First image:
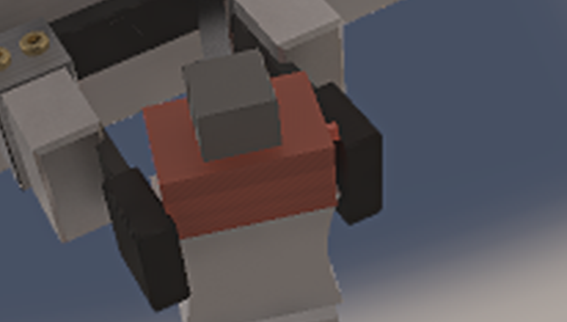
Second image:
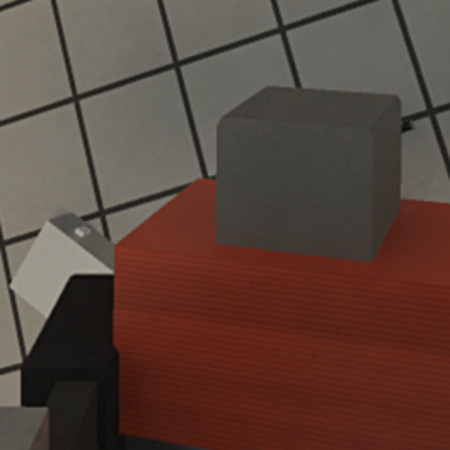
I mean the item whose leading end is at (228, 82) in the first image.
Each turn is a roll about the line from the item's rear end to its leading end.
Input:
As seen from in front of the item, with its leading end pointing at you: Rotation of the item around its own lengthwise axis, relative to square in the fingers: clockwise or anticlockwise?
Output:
clockwise

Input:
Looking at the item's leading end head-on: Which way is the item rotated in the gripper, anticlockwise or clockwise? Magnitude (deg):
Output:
15° clockwise

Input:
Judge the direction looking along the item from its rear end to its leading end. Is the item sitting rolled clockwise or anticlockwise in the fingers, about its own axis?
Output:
anticlockwise

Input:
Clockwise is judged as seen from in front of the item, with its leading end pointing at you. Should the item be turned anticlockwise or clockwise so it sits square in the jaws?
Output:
anticlockwise
